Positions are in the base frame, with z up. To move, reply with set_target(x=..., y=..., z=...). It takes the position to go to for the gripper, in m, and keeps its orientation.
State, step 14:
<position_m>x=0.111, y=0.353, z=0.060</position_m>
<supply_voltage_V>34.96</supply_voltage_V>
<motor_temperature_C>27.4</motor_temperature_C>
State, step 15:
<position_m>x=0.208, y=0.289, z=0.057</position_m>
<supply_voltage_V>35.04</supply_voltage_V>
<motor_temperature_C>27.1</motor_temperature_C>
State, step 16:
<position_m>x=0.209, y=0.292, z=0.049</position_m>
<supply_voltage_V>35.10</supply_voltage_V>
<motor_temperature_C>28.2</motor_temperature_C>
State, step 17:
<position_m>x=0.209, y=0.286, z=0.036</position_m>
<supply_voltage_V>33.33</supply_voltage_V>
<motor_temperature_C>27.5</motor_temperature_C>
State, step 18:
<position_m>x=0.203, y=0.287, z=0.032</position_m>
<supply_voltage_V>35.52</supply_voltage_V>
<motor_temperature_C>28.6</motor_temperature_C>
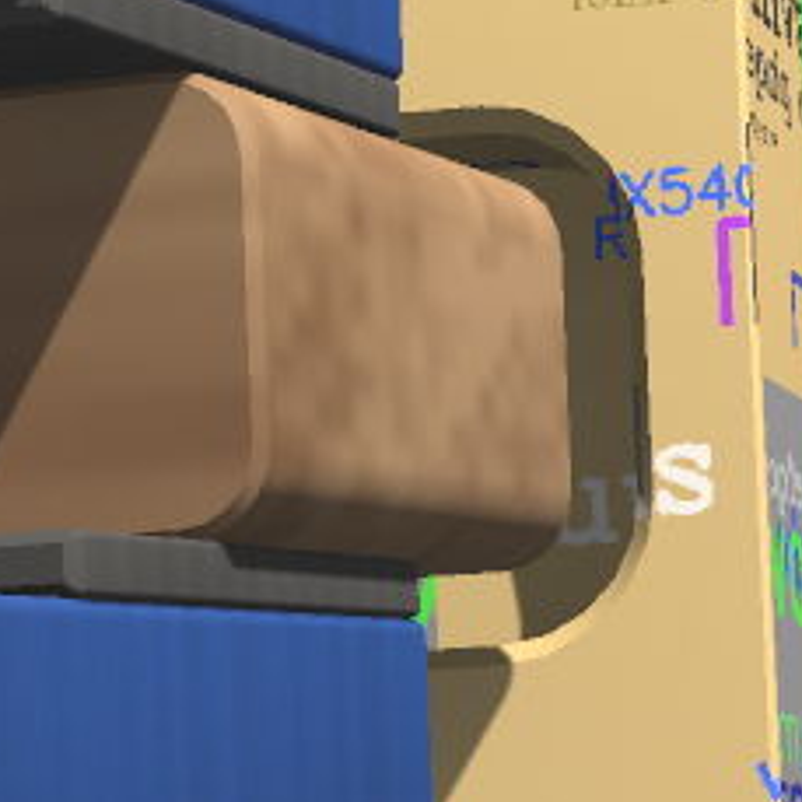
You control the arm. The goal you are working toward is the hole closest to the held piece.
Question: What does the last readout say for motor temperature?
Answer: 28.6 C
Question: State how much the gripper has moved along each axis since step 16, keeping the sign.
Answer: x=-0.006, y=-0.005, z=-0.017
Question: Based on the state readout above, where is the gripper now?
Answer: x=0.203, y=0.287, z=0.032
